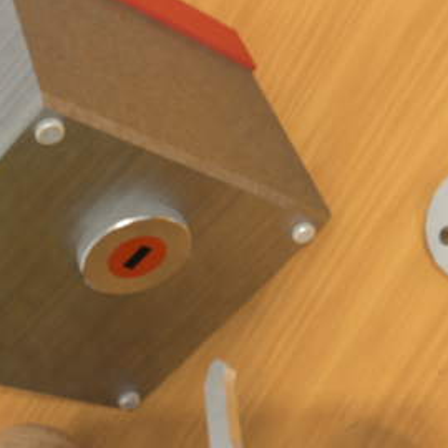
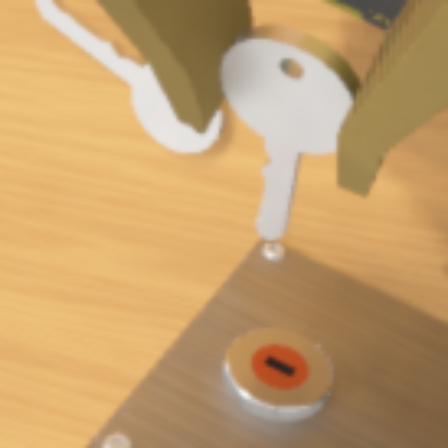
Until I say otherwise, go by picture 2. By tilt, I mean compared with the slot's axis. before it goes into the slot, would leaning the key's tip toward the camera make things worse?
no
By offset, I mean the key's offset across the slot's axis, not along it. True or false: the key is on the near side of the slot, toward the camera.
False
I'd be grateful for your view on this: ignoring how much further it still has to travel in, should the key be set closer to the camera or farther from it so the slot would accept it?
closer
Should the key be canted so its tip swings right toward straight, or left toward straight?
Left
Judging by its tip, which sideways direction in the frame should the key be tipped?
Left
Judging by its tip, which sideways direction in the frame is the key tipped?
Right
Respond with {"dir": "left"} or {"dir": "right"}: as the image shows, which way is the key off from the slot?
{"dir": "left"}
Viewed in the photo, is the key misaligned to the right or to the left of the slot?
Left
